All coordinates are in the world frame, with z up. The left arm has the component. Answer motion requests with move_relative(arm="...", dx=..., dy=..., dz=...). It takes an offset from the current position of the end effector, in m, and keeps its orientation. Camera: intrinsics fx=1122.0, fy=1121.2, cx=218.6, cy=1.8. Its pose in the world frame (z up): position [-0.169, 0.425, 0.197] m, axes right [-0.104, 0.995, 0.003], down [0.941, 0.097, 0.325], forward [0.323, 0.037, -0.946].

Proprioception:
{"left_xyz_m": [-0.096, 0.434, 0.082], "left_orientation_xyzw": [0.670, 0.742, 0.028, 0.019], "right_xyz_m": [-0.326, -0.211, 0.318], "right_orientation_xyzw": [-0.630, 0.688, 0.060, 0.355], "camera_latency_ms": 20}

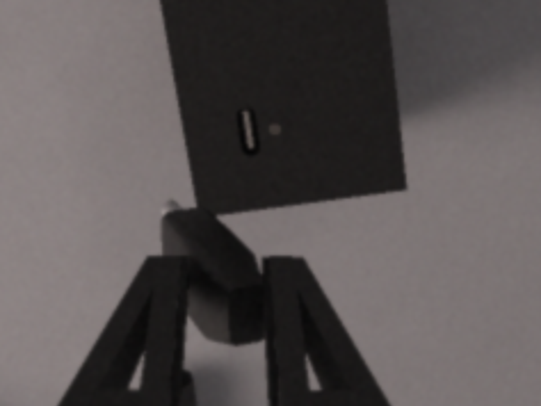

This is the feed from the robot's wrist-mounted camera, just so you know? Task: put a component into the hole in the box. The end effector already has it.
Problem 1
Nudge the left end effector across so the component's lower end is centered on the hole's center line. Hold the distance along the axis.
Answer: move_relative(arm="left", dx=0.002, dy=0.012, dz=0.000)
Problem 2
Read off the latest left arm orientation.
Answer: [0.670, 0.742, 0.028, 0.019]
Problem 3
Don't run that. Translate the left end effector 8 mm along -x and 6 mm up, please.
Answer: move_relative(arm="left", dx=-0.008, dy=0.000, dz=0.006)
